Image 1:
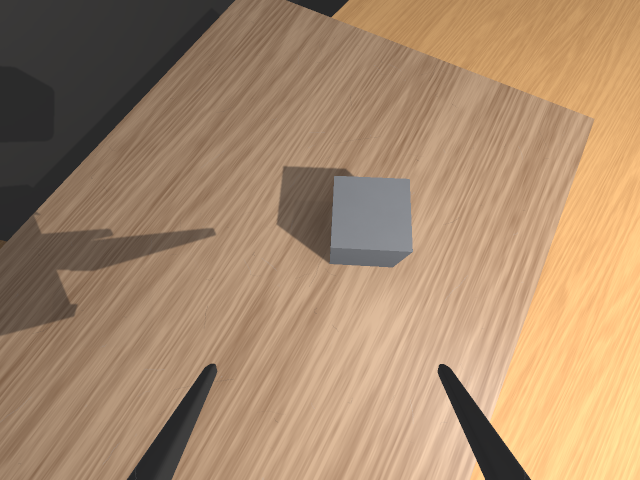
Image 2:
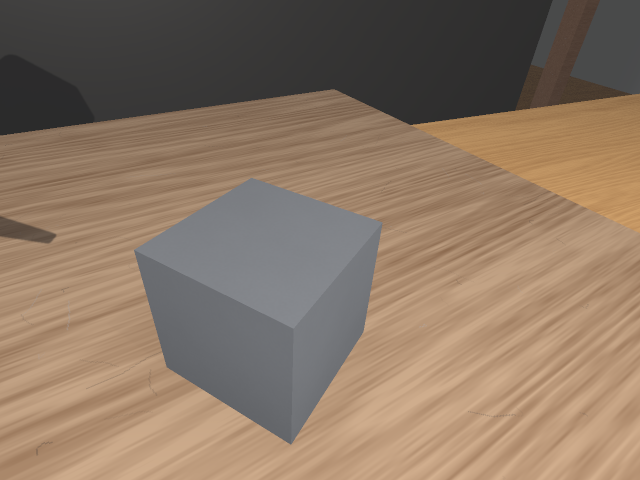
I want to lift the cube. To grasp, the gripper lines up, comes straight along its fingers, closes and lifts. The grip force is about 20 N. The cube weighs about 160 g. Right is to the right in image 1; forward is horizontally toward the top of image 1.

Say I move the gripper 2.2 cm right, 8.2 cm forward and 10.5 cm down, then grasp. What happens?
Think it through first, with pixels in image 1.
Open fingertips: [309, 230] and [397, 229]
Their height above the table: 3.5 cm
Way in: a finger hits the cube at [408, 246].
Answer: A finger hits the cube on the way in.

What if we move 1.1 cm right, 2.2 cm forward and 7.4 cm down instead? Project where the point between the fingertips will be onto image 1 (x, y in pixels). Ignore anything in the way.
[343, 305]

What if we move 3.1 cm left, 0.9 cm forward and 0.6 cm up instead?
[223, 337]

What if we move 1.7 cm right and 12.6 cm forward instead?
[362, 60]

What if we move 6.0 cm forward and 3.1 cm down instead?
[325, 222]

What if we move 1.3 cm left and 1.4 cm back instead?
[281, 420]

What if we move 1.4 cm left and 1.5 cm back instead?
[278, 422]

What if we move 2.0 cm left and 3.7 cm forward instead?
[269, 253]

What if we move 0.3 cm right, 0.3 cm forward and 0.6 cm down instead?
[334, 354]
